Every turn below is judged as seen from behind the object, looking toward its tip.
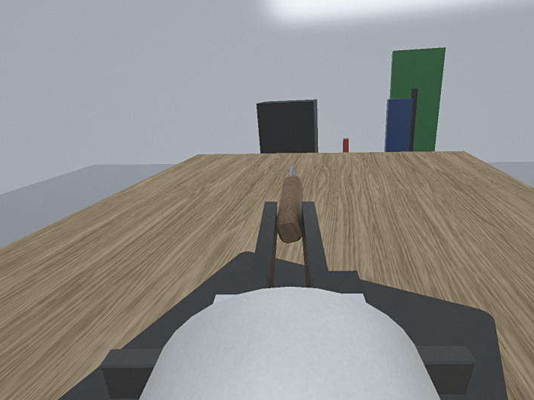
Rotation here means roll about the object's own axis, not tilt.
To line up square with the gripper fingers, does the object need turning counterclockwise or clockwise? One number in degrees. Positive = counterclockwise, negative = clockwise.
-19
